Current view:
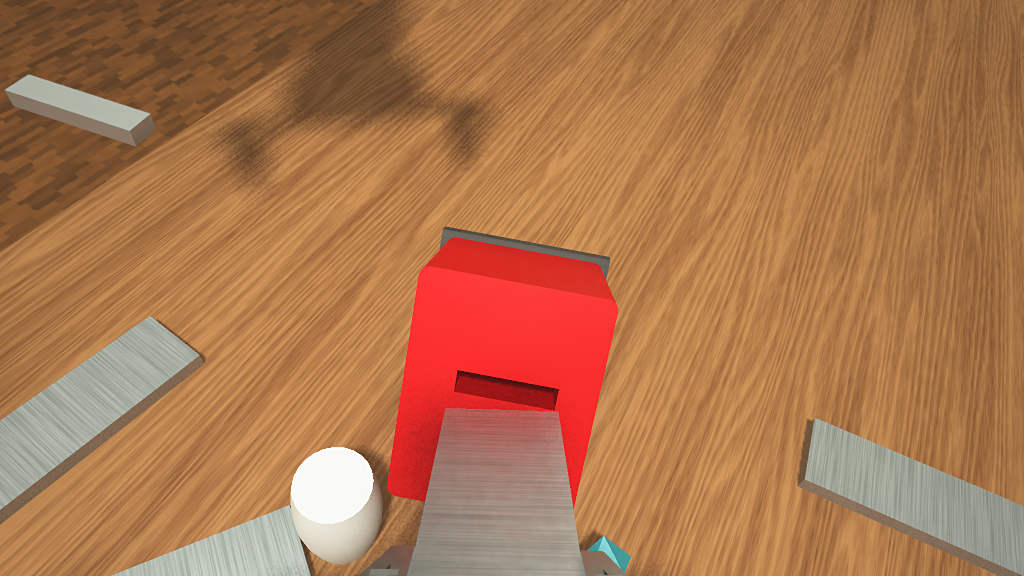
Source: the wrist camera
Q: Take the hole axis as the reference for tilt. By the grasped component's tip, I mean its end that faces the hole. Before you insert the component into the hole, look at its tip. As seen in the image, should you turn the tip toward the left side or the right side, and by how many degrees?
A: The right side, 3 degrees
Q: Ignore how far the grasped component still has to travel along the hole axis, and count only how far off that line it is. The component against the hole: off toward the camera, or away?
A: away
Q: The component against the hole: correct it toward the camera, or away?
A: toward the camera
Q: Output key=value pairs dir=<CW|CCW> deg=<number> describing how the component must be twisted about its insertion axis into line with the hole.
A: dir=CW deg=8
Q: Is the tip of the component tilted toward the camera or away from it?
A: toward
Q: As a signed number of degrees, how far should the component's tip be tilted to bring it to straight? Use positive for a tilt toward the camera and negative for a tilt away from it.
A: -2°
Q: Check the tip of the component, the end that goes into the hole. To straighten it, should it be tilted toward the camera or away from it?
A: Away from it
